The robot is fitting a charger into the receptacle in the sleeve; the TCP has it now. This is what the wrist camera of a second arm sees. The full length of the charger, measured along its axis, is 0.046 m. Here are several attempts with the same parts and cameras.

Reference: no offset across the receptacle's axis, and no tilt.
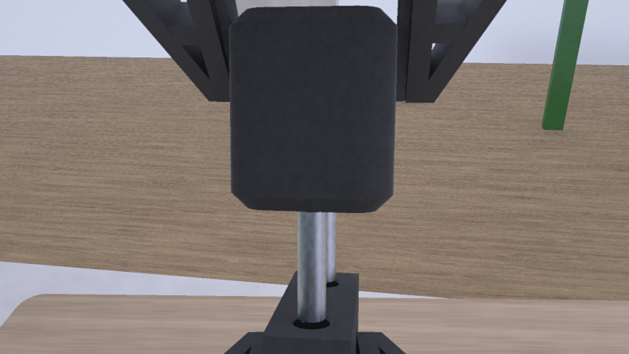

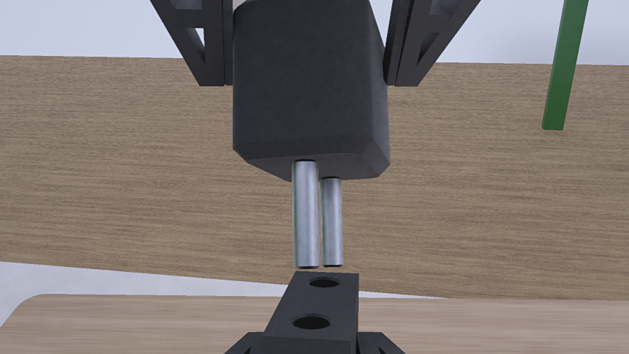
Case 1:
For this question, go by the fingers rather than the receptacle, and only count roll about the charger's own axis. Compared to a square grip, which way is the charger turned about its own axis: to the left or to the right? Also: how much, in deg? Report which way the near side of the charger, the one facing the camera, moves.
Left, 23°

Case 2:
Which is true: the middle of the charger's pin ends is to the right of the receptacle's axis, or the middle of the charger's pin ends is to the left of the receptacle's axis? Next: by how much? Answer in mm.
0 mm

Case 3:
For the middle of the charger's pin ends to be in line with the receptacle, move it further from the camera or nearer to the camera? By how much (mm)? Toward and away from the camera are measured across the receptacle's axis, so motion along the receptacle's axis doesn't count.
Nearer, 4 mm

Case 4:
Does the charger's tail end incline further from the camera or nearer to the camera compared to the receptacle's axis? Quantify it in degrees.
Further, 16°

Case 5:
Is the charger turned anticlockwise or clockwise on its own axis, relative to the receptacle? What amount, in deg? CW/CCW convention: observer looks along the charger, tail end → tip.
Clockwise, 8°

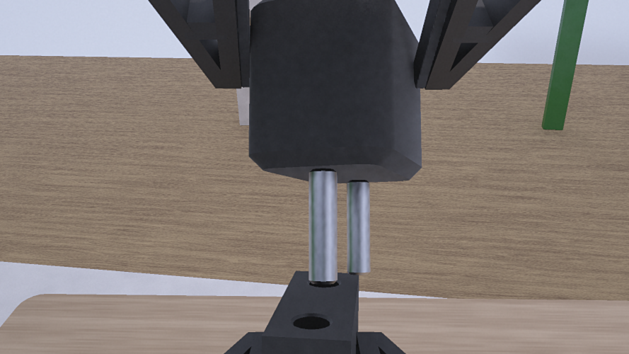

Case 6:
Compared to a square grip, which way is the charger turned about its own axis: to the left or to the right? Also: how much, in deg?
Left, 26°

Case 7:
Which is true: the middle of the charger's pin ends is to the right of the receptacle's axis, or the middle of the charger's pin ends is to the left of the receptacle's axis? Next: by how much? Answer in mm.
Right, 4 mm

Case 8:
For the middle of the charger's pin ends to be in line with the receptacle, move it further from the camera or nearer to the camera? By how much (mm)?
0 mm

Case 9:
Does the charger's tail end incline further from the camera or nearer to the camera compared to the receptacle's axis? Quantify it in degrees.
Further, 13°

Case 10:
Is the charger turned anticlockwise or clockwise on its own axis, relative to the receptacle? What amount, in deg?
Clockwise, 15°
